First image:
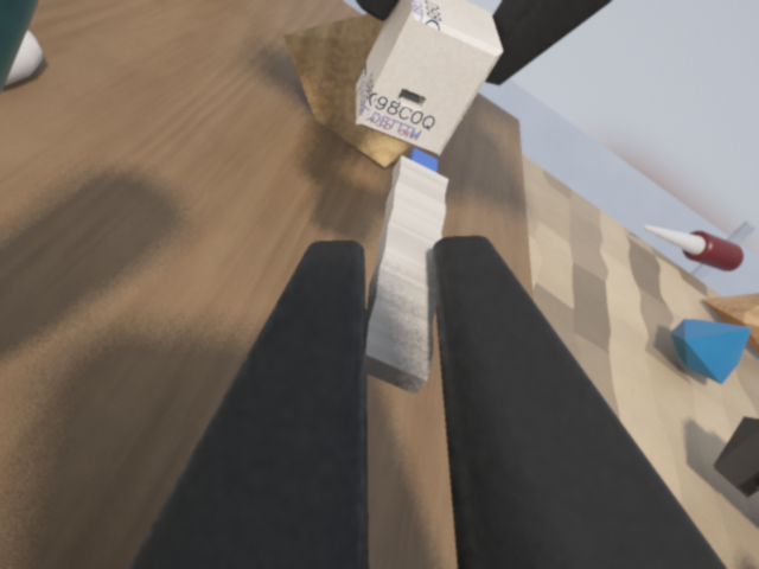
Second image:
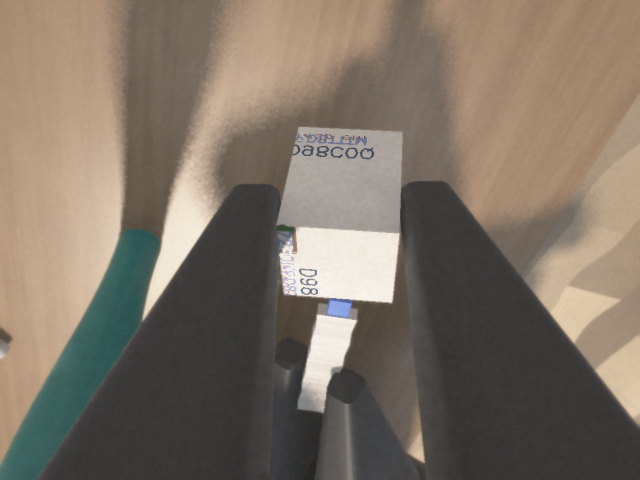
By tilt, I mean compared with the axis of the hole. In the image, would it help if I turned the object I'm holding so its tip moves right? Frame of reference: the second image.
No
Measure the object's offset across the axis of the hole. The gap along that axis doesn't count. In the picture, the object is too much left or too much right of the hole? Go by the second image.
Too much right
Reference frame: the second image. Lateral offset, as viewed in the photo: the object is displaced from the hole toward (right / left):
Right
